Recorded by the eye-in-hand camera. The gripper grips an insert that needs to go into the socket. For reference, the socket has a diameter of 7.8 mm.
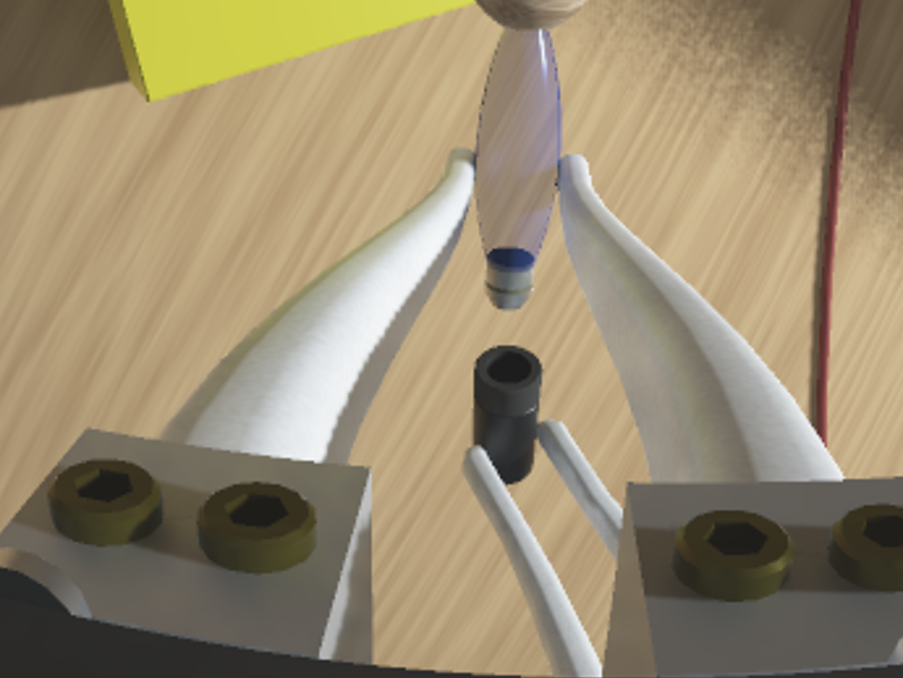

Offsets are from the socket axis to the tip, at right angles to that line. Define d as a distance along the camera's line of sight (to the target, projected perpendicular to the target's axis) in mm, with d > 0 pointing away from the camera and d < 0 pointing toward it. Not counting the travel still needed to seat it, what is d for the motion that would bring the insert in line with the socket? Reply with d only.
-1.1
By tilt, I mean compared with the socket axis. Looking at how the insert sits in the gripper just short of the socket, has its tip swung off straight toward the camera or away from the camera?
Its tip has swung 16° toward the camera.
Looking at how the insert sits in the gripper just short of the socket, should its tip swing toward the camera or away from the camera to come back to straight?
Its tip should swing 16° away from the camera.
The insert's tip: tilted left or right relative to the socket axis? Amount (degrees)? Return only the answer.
0 degrees
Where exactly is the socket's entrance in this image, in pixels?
x=508, y=367
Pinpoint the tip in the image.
x=507, y=302
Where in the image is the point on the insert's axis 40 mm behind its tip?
x=524, y=64
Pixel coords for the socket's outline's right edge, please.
x=531, y=368
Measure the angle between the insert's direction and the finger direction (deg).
85 degrees
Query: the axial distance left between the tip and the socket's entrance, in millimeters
14.2 mm
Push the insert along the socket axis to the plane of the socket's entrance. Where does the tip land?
x=504, y=362
